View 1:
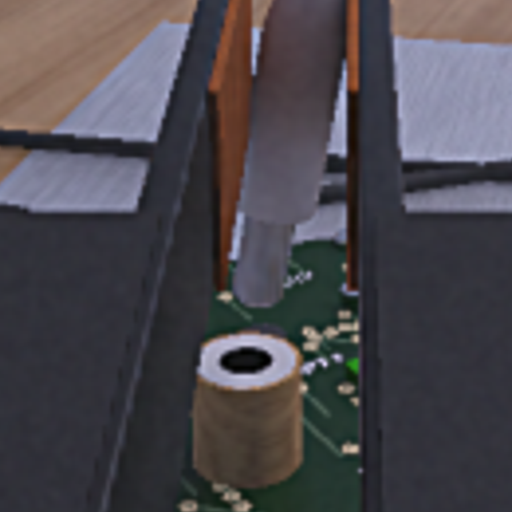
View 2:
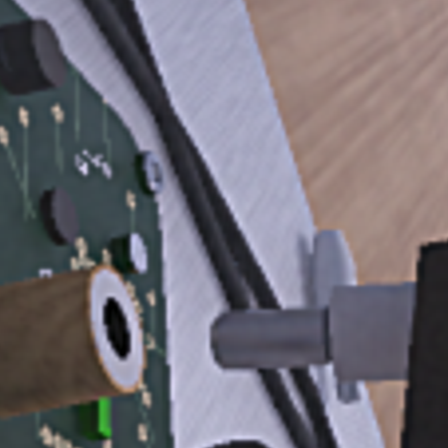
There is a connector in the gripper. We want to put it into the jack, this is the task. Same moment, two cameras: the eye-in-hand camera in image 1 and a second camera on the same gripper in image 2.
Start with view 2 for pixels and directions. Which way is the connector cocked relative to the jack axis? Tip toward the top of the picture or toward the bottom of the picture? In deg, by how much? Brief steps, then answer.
Tip at (214,342)
10 mm back along its center line: (325,335)
If it were straight, that would be at (320,320)
The difference has a component of 15.9 px toward the bottom of the picture
At about 10.94 px/mm, that's 15.9 / 10.94 = 1.5 mm
Its rear end leans asin(1.5 / 10) = 9° that way, so its tip points toward the top of the picture
=> 9 degrees up

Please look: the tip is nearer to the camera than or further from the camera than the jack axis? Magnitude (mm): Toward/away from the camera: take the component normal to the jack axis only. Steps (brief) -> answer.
View 2: tip at (214,342), jack at (116,328)
View 1: tip at (255,298), jack at (245,360)
Let g be the gap along the axis, d the offset away from view 2's camera, and s the offset downward in view 2
s ≈ 3.0 mm
In view 2 it looks 8.0 mm out along the axis: 0.93 g + 0.36 d = 8.0
In view 1 it looks 1.2 mm across the axis (right is positive): 0.6 d + 0.8 s = 1.2
Solving: g = 9.4 mm, d = -2.0 mm
=> 2.0 mm nearer
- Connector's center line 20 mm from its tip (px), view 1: (288,125)
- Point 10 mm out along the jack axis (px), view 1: (244,278)
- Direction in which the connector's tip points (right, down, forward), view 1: [-0.18, 0.95, 0.26]
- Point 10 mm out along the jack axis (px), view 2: (221,307)
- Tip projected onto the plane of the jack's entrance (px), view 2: (115,362)
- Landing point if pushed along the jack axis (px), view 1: (257,376)

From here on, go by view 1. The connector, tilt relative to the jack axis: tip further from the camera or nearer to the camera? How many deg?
0 degrees

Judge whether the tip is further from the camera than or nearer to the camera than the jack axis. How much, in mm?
3.4 mm nearer

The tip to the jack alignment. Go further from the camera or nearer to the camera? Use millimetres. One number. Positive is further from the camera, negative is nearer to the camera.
3.4
